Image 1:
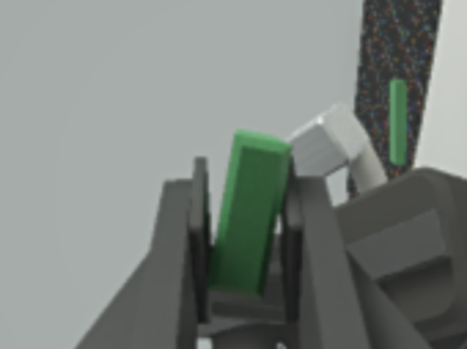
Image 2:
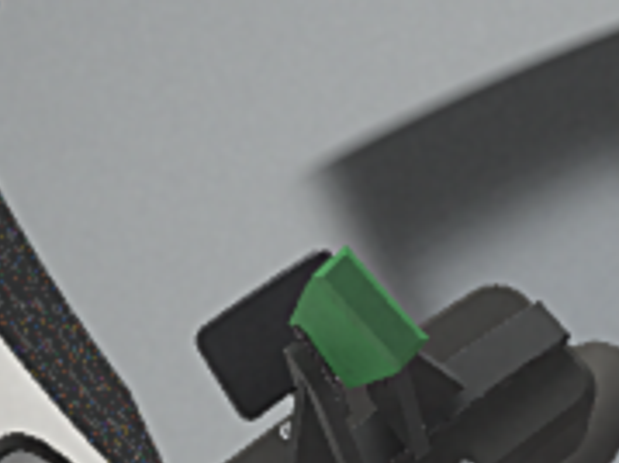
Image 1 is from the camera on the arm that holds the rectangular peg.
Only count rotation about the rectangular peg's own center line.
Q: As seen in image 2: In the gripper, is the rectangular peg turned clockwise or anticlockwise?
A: Anticlockwise

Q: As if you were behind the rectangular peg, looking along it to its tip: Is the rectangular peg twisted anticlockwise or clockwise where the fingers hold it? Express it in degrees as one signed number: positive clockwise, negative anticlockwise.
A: 12

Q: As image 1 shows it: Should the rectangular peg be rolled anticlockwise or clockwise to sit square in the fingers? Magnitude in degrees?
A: Anticlockwise, 12°

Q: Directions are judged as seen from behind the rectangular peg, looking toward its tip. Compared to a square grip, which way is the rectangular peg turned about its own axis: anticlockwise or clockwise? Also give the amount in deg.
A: Clockwise, 12°
